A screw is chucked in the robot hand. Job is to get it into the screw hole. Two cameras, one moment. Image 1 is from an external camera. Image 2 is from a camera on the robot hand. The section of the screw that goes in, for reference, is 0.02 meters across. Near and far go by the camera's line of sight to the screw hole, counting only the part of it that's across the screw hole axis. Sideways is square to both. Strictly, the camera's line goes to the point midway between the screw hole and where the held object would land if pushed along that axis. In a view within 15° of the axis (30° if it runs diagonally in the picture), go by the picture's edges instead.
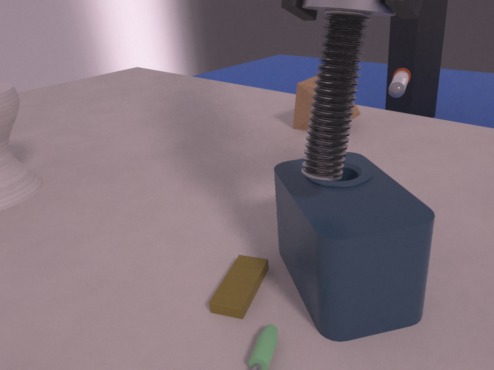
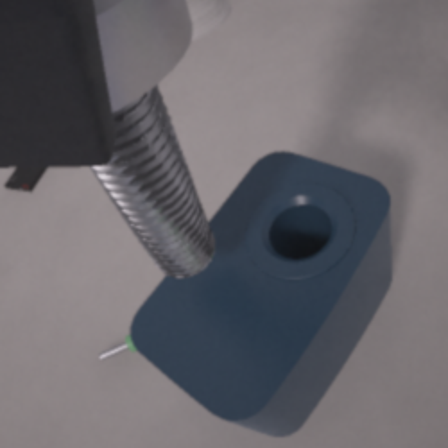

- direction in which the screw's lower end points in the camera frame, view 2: [0.21, 0.60, 0.77]
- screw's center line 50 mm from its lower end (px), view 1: [339, 65]
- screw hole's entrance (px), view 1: [338, 171]
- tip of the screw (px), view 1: [321, 174]
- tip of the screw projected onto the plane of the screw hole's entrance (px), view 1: [321, 200]
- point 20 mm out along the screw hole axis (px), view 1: [338, 137]
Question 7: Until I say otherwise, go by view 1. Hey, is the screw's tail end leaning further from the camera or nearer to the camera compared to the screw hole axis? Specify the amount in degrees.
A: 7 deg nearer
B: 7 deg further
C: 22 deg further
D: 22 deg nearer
B
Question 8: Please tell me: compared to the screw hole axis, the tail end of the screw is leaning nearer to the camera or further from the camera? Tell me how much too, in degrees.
further, 7 deg
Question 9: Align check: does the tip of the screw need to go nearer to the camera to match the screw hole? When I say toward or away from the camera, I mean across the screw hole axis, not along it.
no
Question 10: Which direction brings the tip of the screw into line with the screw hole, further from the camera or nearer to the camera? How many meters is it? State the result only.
further, 0.033 m
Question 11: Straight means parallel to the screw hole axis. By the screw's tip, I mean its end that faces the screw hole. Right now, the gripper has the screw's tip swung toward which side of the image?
Left
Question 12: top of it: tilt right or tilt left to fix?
left
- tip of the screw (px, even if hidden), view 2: [184, 249]
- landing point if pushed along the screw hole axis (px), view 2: [201, 270]
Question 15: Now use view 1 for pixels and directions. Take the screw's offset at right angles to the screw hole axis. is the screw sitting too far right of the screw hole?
no
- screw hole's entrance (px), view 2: [298, 227]
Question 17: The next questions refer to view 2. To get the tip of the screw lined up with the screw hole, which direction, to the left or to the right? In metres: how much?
right, 0.034 m
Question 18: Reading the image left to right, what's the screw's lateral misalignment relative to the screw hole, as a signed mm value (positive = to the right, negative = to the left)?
-34 mm
